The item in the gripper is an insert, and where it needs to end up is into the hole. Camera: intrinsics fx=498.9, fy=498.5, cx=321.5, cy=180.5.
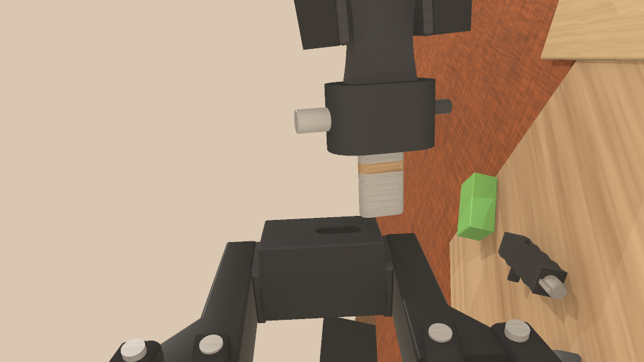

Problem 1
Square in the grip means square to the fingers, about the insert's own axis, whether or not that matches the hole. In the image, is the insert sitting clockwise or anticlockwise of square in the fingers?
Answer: anticlockwise

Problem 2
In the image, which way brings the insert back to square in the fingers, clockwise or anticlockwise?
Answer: clockwise

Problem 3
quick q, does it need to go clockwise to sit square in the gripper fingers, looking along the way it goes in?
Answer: yes

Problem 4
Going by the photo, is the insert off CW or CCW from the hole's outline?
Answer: It's off 11° CCW.

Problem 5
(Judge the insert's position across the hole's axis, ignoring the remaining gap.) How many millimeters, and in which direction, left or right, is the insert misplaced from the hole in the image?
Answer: 11 mm, right

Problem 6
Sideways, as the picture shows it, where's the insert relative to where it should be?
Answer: Too far right

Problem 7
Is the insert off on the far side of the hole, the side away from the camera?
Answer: No
